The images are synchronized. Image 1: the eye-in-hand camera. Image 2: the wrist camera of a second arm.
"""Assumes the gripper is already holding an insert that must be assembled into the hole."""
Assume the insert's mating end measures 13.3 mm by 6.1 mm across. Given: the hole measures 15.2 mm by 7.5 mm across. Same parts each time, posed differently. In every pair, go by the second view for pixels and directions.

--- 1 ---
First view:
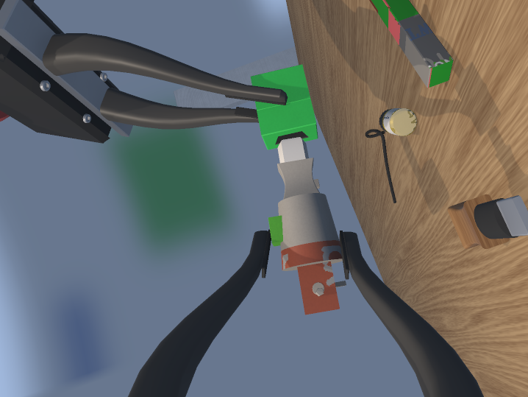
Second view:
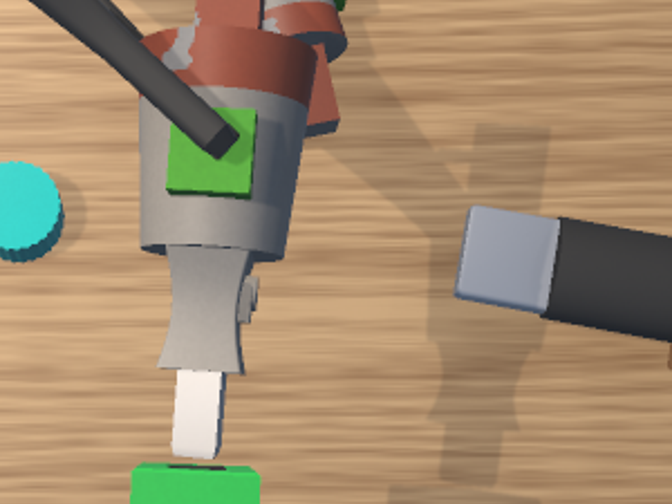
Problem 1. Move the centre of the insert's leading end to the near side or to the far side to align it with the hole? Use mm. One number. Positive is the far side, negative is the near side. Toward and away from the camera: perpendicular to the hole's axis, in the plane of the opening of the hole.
0
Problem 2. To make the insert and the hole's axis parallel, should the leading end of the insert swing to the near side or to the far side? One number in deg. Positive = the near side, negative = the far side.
+2
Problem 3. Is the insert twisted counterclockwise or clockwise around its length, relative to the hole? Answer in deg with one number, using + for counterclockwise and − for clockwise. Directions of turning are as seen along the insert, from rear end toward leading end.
-4
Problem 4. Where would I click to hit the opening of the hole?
(196, 467)

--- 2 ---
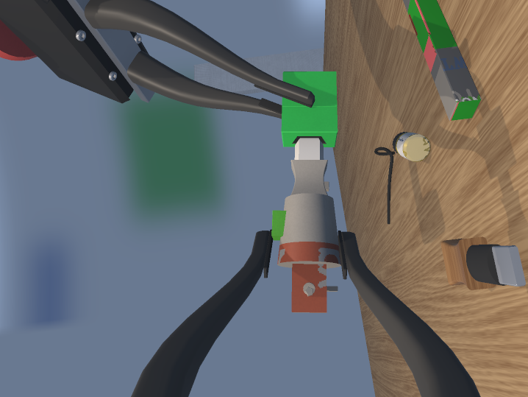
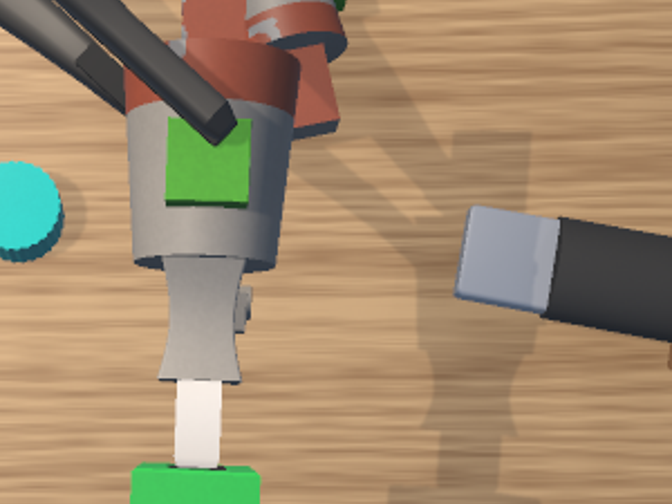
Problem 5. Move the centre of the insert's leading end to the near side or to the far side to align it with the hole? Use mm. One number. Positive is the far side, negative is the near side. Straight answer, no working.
0
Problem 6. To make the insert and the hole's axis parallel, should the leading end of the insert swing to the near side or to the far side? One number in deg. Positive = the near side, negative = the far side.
0
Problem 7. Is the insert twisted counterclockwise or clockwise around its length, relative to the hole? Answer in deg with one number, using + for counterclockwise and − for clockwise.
0
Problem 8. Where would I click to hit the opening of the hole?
(196, 467)

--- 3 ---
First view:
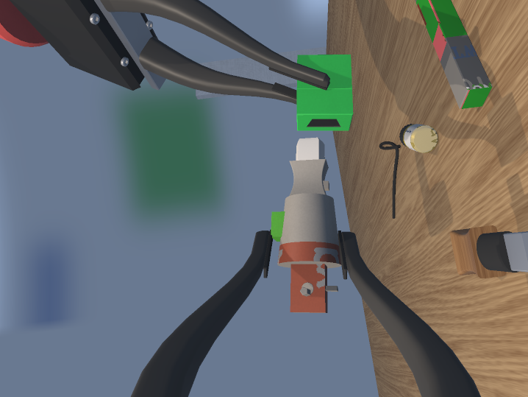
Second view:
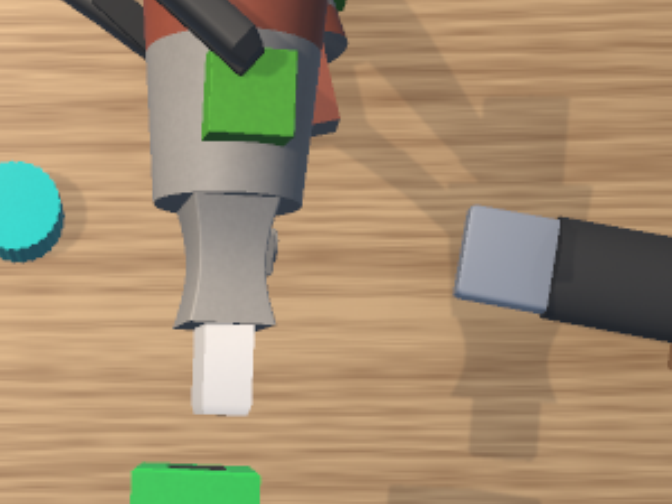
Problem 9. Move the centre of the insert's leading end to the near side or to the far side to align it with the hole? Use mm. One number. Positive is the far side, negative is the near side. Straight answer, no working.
+7
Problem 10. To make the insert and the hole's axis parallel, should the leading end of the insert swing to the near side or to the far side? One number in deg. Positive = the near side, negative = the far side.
0
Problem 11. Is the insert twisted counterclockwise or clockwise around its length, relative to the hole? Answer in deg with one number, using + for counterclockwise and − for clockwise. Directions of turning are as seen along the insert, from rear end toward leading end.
+9
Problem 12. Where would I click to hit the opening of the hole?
(196, 467)

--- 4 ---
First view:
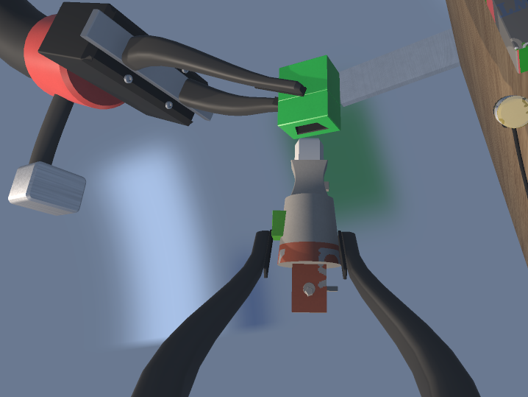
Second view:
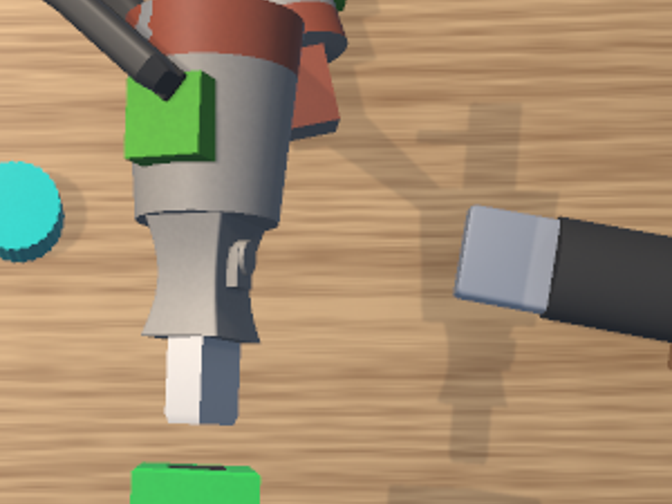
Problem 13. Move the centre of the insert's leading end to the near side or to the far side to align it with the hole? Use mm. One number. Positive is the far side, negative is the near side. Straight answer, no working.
0
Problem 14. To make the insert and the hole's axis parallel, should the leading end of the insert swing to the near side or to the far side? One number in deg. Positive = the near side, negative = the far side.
0
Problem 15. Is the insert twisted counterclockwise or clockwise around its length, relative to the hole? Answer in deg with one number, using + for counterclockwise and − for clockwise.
-25
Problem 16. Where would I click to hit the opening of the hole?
(196, 467)

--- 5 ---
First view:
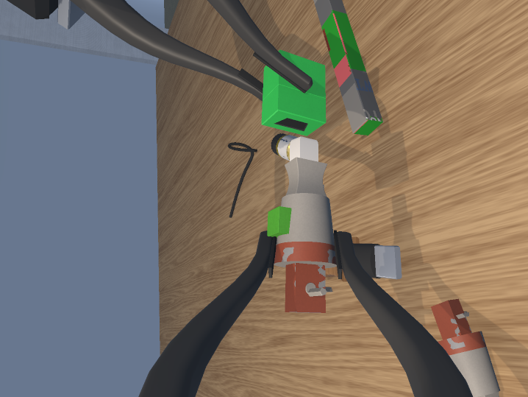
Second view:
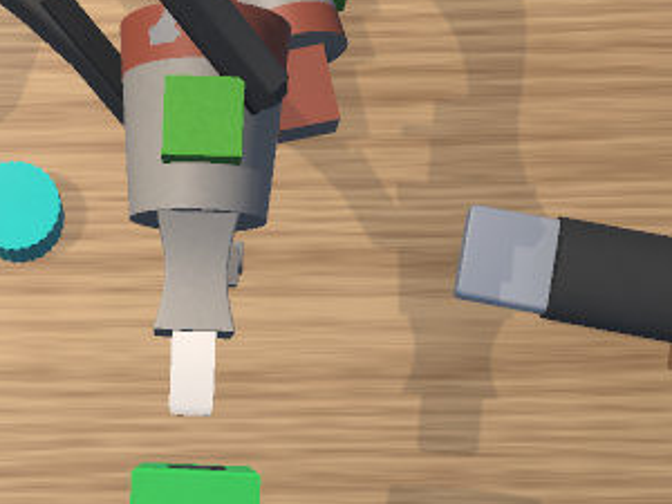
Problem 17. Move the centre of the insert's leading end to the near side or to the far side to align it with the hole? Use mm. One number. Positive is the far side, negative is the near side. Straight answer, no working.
-6
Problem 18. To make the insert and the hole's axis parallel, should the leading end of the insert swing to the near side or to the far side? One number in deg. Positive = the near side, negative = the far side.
0
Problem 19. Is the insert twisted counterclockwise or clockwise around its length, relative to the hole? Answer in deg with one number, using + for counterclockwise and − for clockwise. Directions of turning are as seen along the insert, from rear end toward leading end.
+1
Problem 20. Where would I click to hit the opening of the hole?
(196, 467)
